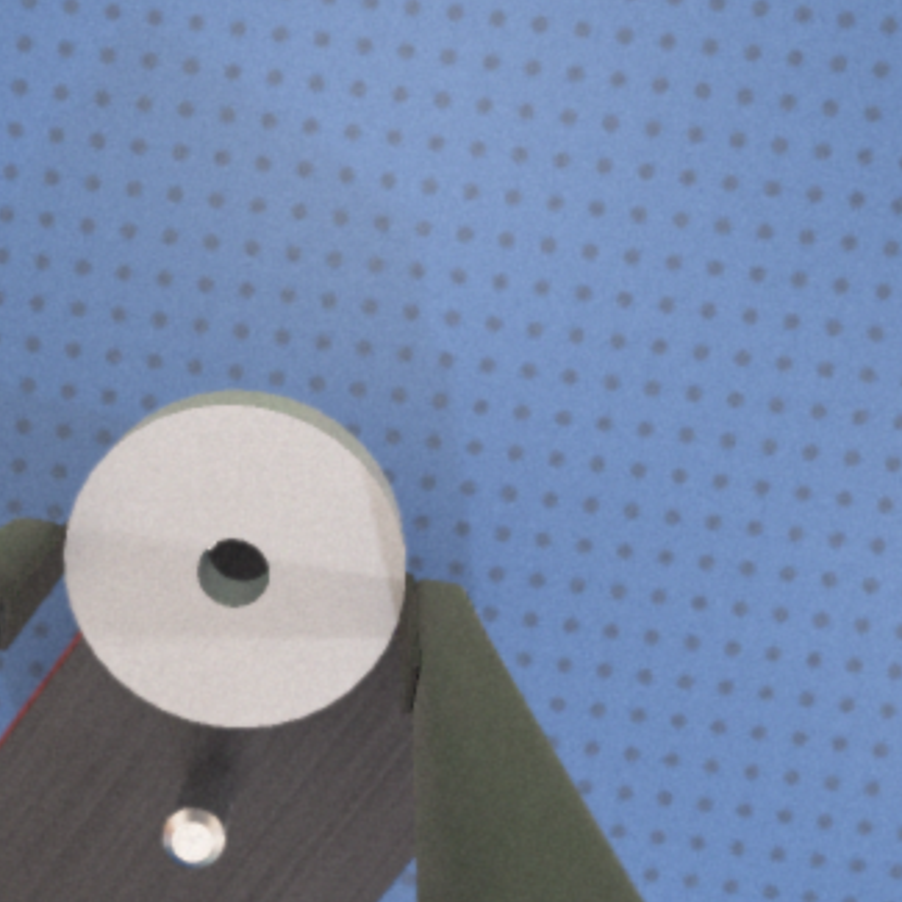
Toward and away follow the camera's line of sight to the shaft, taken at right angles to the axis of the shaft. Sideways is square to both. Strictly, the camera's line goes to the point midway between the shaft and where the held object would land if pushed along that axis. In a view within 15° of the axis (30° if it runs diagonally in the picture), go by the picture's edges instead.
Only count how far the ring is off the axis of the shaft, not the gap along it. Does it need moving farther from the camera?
Yes.
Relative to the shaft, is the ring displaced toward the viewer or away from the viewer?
Toward the viewer
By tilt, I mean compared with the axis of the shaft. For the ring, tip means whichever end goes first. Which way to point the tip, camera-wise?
Away from the camera.
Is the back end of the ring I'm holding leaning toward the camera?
No.
